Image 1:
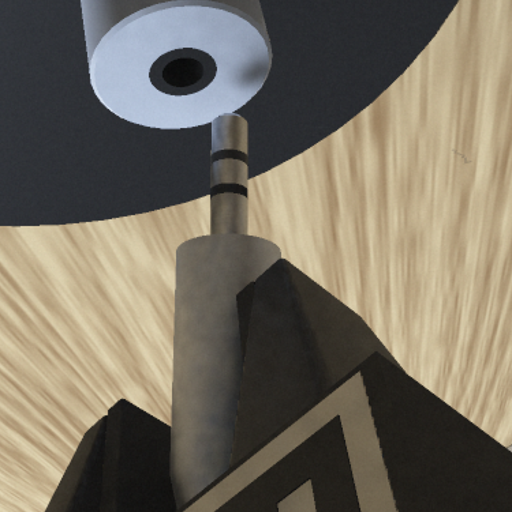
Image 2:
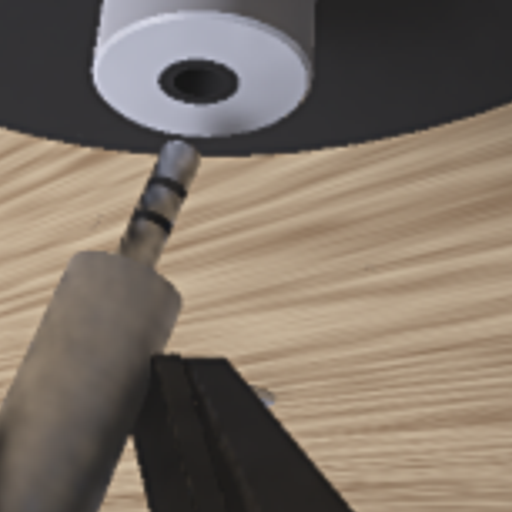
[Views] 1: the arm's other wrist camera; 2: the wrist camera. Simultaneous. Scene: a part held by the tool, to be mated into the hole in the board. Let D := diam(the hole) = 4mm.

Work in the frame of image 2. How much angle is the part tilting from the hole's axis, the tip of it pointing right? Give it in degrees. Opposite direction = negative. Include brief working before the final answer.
Tip at (183, 149)
30 mm back along its center line: (46, 461)
If it were straight, that would be at (147, 495)
The difference has a component of 103.8 px left
At about 13.86 px/mm, that's 103.8 / 13.86 = 7.5 mm
Its back end leans asin(7.5 / 30) = 14° that way, so its tip points right
So: 14
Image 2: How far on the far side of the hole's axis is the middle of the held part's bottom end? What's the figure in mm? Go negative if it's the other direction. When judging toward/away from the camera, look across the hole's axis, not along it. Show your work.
Image 2: tip at (183, 149), hole at (198, 82)
Image 1: tip at (229, 118), hole at (183, 72)
Let g be the gap along the axis, d the offset away from image 2's camera, and s the offset to the right in image 2
s ≈ -0.6 mm
In image 2 it looks 5.9 mm out along the axis: 0.81 g + 0.58 d = 5.9
In image 1 it looks 3.6 mm across the axis (right is positive): 0.76 d + 0.65 s = 3.6
Solving: g = 3.5 mm, d = 5.2 mm
So: 5.2
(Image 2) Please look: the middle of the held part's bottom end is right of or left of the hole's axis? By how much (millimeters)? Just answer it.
0.6 mm left
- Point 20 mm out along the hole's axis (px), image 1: (217, 247)
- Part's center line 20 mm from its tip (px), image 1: (228, 315)
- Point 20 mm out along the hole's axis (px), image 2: (176, 300)
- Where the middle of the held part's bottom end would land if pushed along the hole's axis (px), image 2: (187, 116)
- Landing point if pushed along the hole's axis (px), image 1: (223, 92)
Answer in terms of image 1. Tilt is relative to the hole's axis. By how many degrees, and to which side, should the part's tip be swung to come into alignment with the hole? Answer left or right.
11 degrees, left
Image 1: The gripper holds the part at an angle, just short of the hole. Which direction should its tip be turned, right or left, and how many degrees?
Left, 11 degrees
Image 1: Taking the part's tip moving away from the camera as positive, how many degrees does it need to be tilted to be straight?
9°
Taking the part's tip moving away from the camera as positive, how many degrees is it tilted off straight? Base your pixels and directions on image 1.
-9°
